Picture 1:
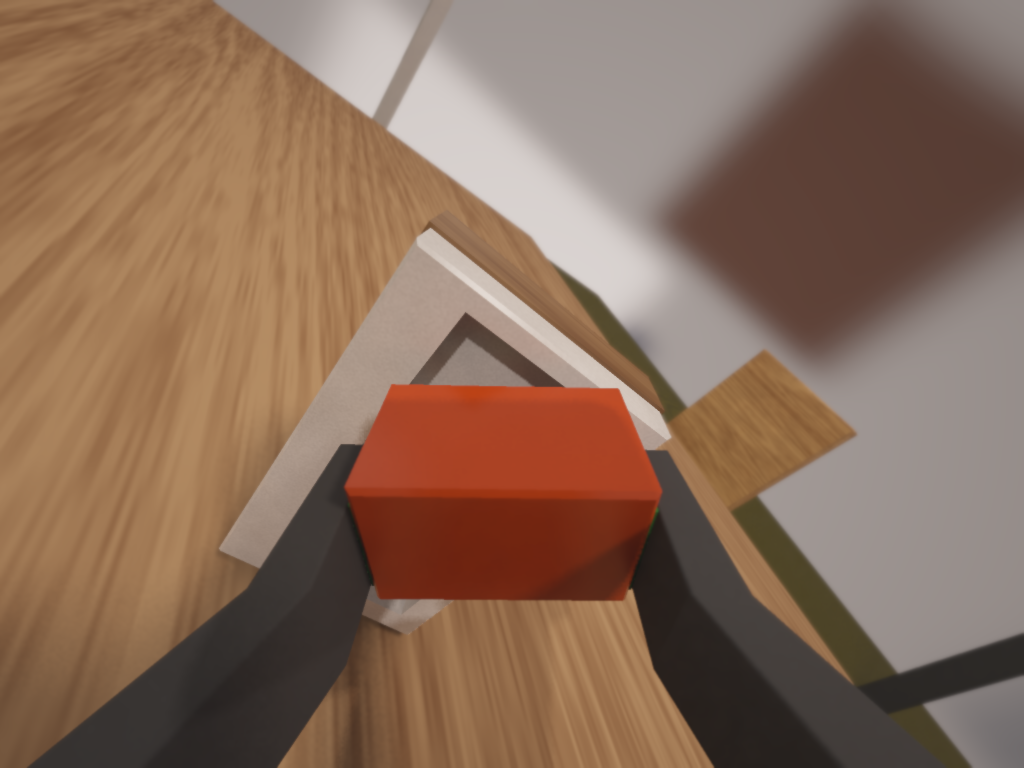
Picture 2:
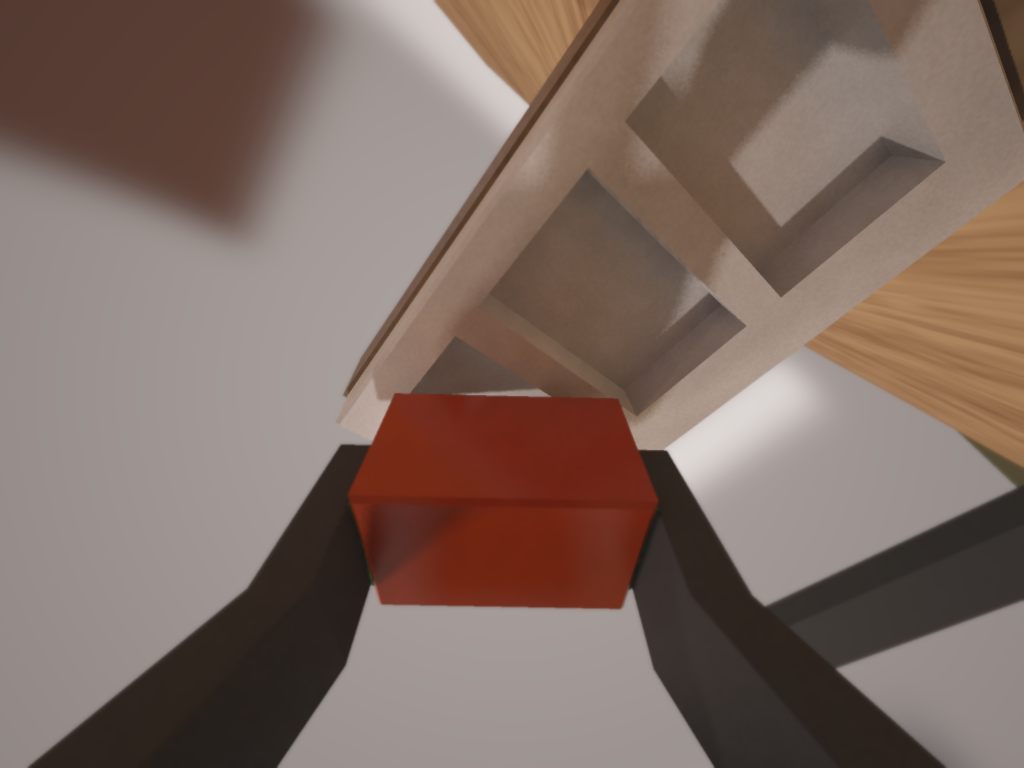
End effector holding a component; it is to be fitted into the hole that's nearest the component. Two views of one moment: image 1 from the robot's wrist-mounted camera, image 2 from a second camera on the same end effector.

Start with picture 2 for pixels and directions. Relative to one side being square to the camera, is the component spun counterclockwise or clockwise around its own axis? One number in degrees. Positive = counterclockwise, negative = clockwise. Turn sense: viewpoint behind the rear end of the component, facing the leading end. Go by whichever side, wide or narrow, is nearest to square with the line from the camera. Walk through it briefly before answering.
Across its leading end, its midline runs from (408,444) to (602,448)
Square to the camera, that would run from (408,444) to (602,449)
So it's rolled about 0°
Answer: 0
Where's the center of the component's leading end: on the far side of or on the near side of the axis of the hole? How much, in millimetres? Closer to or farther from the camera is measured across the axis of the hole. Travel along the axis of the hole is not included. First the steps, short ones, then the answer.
Picture 2: leading end at (505,446), hole at (501,432)
Picture 1: leading end at (504,438), hole at (509,419)
Let g be the gap along the axis, d the offset away from picture 2's camera, and s the offset to the right in picture 2
s ≈ 0.8 mm
In picture 2 it looks 3.5 mm out along the axis: 0.67 g + 0.74 d = 3.5
In picture 1 it looks 4.4 mm out along the axis: 0.58 g - 0.81 d + 0.1 s = 4.4
Solving: g = 6.2 mm, d = -0.9 mm
Answer: near side, 0.9 mm
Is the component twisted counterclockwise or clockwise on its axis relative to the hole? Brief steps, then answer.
Across its leading end, its midline runs from (408,444) to (602,448)
Matched to the hole, that would run from (422,396) to (576,489)
So it's rolled about 37° counterclockwise
Answer: counterclockwise
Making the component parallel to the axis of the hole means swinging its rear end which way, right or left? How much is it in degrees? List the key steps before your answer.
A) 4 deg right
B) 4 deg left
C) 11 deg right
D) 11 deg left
Leading end at (505,446)
20 mm back along its center line: (503,516)
If it were straight, that would be at (510,519)
The difference has a component of 6.5 px left
At about 5.17 px/mm, that's 6.5 / 5.17 = 1.3 mm
Its rear end leans asin(1.3 / 20) = 4° that way, so its leading end points right
Answer: A
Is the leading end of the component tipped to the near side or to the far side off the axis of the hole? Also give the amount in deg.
far side, 3 deg
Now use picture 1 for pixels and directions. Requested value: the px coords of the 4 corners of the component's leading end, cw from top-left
(397,385), (613,389), (594,482), (412,480)
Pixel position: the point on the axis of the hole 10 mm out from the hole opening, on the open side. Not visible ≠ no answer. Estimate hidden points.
(506,445)
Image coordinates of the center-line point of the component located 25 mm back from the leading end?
(503,530)
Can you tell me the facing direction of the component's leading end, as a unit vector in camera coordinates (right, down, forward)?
[-0.01, -0.55, 0.83]
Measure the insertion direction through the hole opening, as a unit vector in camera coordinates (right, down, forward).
[0.06, -0.51, 0.86]
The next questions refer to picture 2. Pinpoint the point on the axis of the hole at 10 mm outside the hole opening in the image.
(503,461)
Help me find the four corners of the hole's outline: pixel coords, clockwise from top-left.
(455,335), (613,436), (534,500), (382,427)
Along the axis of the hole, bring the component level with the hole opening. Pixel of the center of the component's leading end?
(504,429)
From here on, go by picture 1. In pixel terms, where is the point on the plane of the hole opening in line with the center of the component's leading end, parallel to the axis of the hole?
(506,422)
